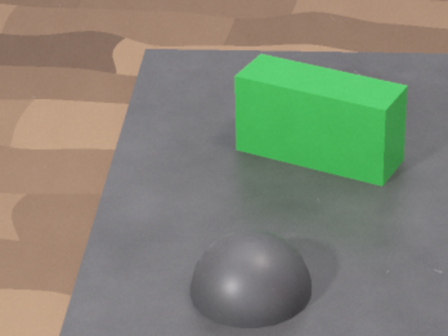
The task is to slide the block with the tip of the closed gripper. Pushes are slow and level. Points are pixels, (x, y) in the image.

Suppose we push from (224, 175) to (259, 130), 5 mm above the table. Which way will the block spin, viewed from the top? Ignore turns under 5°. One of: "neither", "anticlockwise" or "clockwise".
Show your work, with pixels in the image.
In the image, it goes mostly up.
The center of mass is at (320, 118). Projected to the push's height, it's at (319, 147).
The push's line passes left of the center of mass.
Pushing up, left of the center of mass, turns it clockwise.
Answer: clockwise
